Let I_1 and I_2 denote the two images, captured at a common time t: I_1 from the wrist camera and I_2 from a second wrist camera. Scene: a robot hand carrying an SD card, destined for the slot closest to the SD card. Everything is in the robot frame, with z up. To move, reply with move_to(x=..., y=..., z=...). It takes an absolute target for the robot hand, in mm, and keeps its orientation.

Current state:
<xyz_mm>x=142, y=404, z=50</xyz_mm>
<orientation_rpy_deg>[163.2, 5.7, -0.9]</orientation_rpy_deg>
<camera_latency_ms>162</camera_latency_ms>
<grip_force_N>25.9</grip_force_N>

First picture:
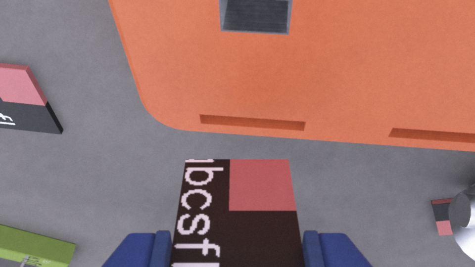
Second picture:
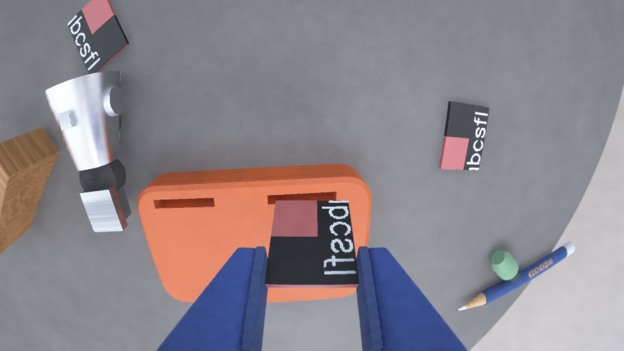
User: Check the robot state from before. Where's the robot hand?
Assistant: x=142, y=404, z=50
